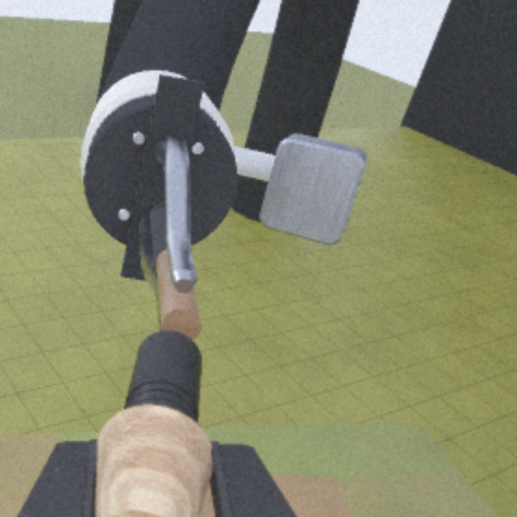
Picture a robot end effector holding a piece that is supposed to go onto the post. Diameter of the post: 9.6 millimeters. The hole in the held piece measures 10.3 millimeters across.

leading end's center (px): [169, 358]
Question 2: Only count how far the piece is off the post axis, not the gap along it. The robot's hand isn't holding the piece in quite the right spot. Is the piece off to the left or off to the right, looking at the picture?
It's off to the left.
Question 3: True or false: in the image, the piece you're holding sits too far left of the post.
True
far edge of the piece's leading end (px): [172, 386]
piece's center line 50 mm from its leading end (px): [146, 511]
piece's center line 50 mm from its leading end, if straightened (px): [184, 513]
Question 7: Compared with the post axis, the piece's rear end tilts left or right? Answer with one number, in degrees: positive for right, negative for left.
-7
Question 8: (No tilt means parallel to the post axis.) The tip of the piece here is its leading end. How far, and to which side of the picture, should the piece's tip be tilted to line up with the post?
7° to the left
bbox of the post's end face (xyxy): [161, 308, 201, 343]
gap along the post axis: 7.2 mm
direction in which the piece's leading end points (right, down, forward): [0.19, -0.34, 0.92]
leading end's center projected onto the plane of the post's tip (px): [167, 343]
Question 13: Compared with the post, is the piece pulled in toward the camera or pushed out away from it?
Pushed out
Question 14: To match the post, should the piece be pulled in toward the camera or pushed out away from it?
Pulled in
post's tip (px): [181, 326]
